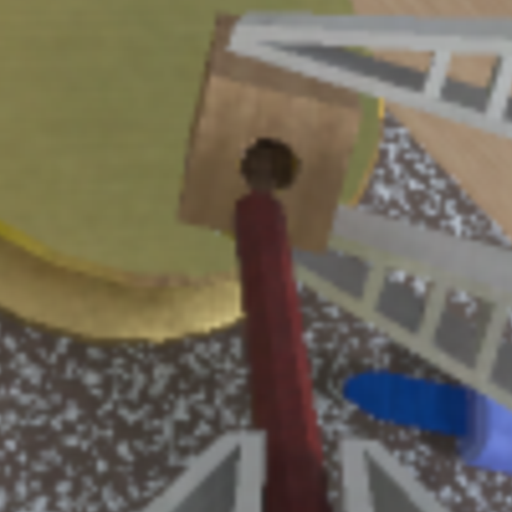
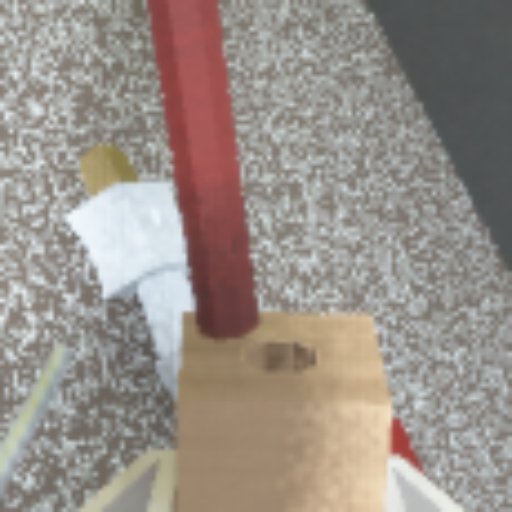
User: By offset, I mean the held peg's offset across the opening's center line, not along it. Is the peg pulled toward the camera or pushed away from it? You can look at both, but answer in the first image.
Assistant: pushed

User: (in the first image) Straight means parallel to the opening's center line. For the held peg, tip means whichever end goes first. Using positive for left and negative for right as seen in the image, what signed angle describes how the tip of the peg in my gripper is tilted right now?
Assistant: 3°

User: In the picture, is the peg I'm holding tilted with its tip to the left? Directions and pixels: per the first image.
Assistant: Yes

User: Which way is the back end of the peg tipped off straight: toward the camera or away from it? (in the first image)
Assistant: The back end is tipped away from the camera.

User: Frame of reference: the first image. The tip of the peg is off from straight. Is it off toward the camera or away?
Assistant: toward

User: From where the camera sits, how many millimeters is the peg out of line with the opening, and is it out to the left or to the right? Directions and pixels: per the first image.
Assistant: 1.5 mm, to the left
